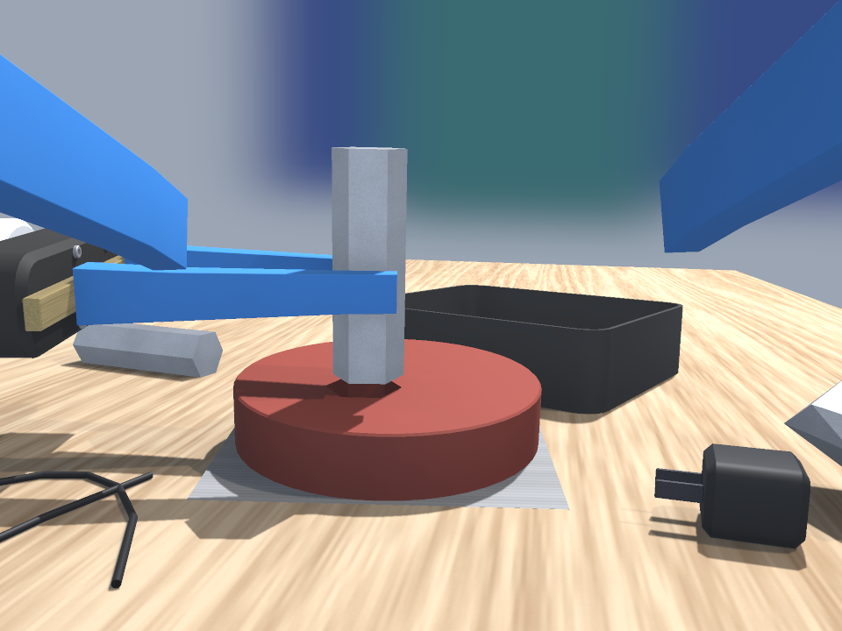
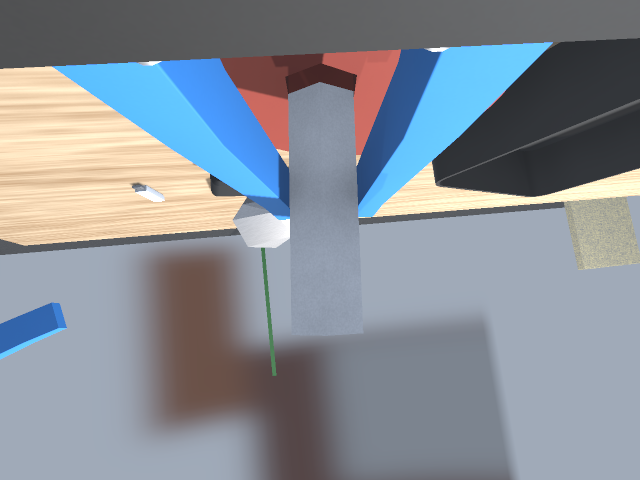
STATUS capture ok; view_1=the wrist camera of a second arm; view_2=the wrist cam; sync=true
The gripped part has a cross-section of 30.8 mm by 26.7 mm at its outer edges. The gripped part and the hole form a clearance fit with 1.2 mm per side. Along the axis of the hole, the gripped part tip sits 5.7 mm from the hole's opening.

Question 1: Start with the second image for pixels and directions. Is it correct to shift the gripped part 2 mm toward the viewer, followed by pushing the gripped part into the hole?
Not yet. Twist the gripped part 2° clockwise, as seen from its tail end. Then make that move, and guide it straight in.
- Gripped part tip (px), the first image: (368, 374)
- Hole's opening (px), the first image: (363, 386)
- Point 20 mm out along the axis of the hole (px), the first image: (363, 342)
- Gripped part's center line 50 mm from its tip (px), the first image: (368, 260)
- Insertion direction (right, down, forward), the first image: [-0.02, 0.97, 0.23]
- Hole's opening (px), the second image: (321, 87)
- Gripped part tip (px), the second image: (321, 102)
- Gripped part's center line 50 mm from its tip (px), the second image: (324, 216)
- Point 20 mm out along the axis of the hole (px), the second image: (322, 131)
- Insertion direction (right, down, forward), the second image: [-0.03, -0.99, 0.15]
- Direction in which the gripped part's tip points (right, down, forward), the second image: [-0.03, -0.99, 0.15]
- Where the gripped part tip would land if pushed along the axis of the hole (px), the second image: (321, 89)
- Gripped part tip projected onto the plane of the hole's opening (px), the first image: (368, 386)
